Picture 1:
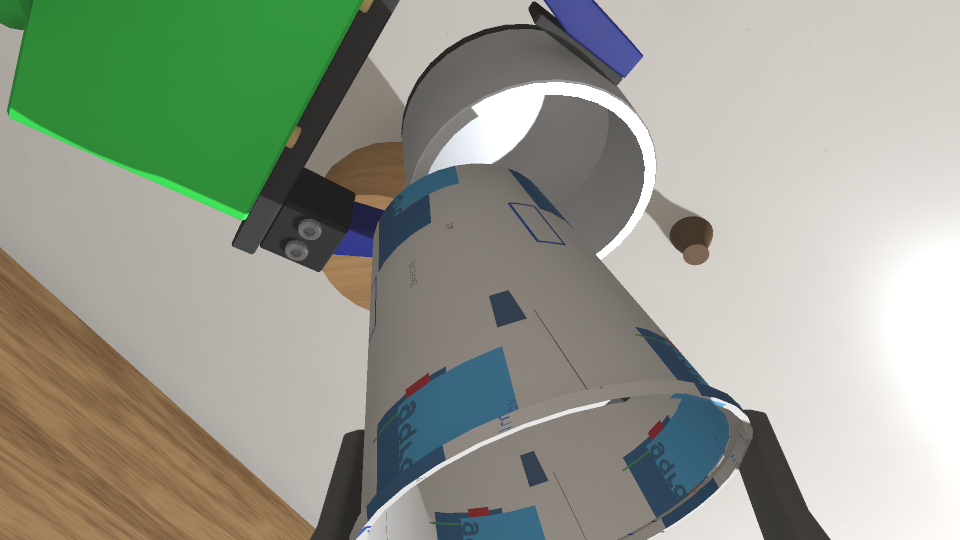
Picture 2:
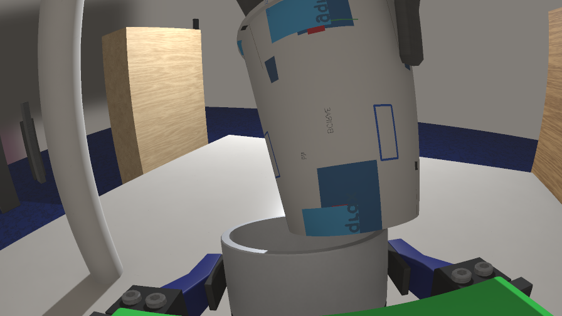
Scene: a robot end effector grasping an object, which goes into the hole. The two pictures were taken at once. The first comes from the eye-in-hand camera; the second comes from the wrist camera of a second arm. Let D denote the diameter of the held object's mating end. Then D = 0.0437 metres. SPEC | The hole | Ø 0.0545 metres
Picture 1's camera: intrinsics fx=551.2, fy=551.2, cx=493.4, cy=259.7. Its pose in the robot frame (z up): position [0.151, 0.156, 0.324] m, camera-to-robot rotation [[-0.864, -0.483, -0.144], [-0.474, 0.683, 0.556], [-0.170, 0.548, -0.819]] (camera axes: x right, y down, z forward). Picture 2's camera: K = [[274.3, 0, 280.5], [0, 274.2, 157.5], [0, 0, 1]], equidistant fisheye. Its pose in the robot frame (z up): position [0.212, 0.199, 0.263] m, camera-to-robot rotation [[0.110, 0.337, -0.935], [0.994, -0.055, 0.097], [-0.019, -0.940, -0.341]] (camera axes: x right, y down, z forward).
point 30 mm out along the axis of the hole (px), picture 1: [569, 289]
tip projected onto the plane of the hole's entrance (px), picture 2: [354, 229]
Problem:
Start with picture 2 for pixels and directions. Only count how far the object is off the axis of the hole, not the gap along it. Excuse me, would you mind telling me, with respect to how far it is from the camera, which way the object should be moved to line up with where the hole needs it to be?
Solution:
Farther from the camera
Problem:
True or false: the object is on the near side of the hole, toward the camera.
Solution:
True
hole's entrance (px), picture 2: [303, 227]
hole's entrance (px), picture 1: [535, 200]
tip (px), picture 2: [354, 221]
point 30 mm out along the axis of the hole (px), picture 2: [297, 146]
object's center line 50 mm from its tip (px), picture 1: [527, 419]
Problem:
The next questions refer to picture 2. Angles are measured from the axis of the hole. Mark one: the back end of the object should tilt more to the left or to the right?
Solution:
right
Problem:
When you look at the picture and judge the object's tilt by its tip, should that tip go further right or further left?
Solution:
The tip should go further left.
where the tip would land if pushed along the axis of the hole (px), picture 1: [462, 232]
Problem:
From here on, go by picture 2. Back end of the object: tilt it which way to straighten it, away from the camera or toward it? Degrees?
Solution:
Toward the camera, 4.0°
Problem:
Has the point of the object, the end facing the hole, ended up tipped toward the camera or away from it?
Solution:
Toward the camera
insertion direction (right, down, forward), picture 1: [-0.17, -0.68, 0.72]
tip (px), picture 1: [464, 240]
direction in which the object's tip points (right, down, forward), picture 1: [-0.26, -0.67, 0.70]
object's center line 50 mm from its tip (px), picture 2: [332, 78]
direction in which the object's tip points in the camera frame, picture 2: [0.12, 0.99, -0.11]
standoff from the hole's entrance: 3.0 mm
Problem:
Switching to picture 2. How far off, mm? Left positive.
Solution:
-17.8 mm
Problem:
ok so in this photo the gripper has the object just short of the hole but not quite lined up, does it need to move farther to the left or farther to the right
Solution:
farther to the left
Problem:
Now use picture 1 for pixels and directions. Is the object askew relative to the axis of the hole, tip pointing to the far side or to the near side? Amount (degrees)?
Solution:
near side, 1.4 deg
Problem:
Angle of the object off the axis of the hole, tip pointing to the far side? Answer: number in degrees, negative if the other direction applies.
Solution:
-1.4
